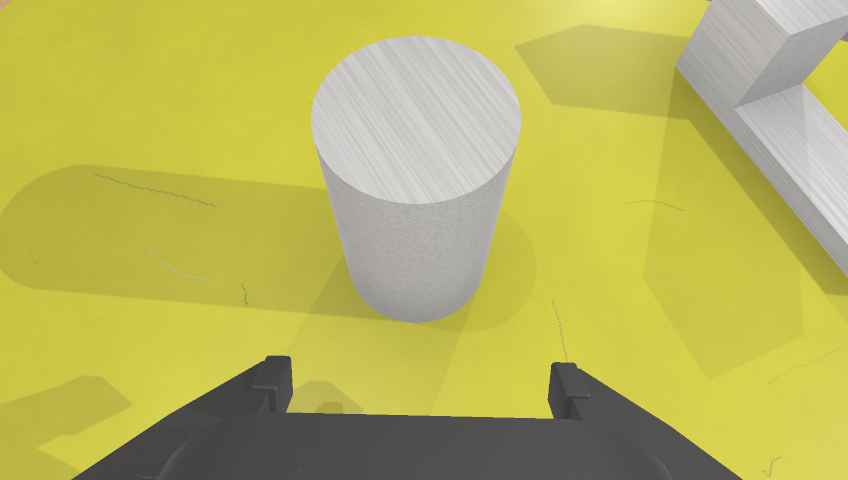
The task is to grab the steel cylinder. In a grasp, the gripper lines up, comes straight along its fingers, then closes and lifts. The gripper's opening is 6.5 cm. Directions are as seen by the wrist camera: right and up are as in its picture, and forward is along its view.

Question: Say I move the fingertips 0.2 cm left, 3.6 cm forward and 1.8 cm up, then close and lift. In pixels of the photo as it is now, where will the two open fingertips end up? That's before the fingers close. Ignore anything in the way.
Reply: (311, 291) and (517, 296)

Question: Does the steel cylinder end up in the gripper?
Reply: No

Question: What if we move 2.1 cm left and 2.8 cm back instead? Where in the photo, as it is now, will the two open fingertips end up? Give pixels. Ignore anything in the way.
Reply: (159, 407) and (476, 414)

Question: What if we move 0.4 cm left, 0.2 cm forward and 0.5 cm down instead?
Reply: (280, 395) and (533, 400)

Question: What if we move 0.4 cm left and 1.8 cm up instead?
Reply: (277, 306) and (533, 312)
